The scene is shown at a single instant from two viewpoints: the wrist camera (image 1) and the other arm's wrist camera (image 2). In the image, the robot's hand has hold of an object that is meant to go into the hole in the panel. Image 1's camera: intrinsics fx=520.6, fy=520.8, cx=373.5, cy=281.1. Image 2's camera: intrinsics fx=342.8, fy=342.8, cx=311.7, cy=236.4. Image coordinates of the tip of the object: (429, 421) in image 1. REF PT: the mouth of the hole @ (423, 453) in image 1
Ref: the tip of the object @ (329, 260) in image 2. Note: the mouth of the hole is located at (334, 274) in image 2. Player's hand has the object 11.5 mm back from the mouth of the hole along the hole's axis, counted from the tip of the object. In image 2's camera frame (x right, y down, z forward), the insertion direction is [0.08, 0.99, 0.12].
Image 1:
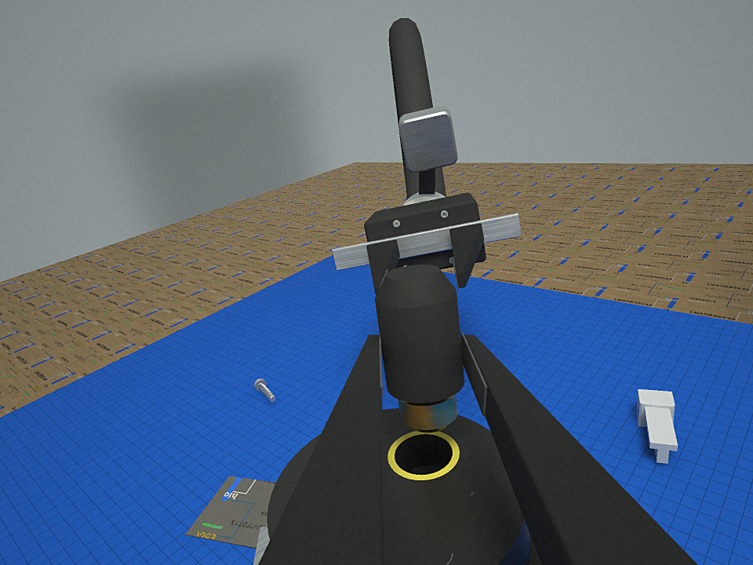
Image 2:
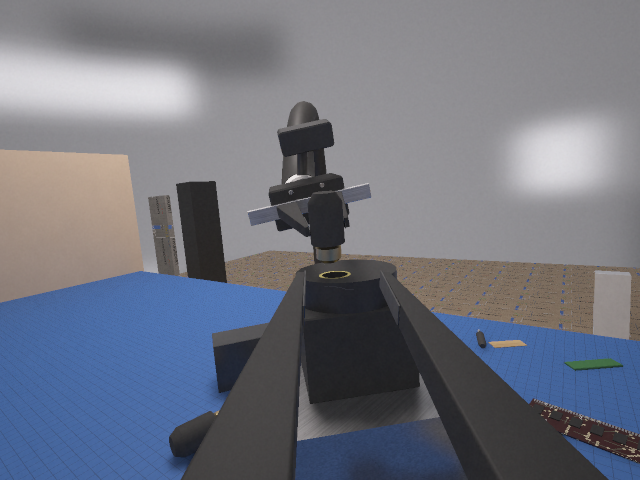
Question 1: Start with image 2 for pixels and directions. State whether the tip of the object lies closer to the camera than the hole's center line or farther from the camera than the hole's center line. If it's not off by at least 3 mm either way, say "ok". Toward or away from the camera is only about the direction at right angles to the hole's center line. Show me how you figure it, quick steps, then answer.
Image 2: tip at (329, 260), hole at (334, 274)
Image 1: tip at (429, 421), hole at (423, 453)
Let g be the gap along the axis, d the offset away from image 2's camera, and s the offset to the right in image 2
s ≈ -3.3 mm
In image 2 it looks 10.7 mm out along the axis: 0.97 g + 0.23 d = 10.7
In image 1 it looks 9.7 mm out along the axis: 0.75 g - 0.65 d + 0.09 s = 9.7
Solving: g = 11.5 mm, d = -2.1 mm
So: ok
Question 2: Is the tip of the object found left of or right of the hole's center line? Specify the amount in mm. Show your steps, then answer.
Tip at (329, 260), hole at (334, 274)
Gap along the axis ≈ 11.5 mm
Pushed straight in, it lands at (330, 275)
Its miss has a component of 4.4 px left
Scale that way ≈ 1.33 px/mm
Offset = 4.4 / 1.33 = 3.3 mm
So: left, 3.3 mm
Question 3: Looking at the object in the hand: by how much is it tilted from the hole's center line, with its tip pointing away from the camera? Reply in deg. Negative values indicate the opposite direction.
+7
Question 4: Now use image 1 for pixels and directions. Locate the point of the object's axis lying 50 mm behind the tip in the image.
(413, 275)
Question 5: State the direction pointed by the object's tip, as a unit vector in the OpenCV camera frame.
[0.13, 0.95, 0.27]
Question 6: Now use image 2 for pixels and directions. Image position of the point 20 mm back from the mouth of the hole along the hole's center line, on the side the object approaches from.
(332, 248)
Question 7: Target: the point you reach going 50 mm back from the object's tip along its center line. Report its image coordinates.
(324, 194)
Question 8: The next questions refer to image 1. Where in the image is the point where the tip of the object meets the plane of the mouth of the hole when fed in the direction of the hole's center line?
(433, 449)
